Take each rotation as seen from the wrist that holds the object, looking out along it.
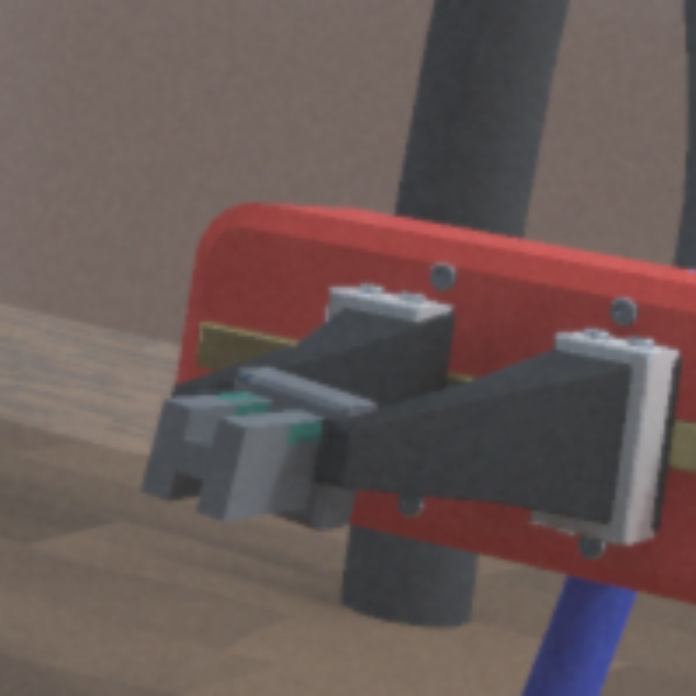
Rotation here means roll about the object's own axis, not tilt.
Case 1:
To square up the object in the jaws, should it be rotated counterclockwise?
No
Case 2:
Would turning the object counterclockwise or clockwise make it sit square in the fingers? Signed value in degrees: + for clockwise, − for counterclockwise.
6
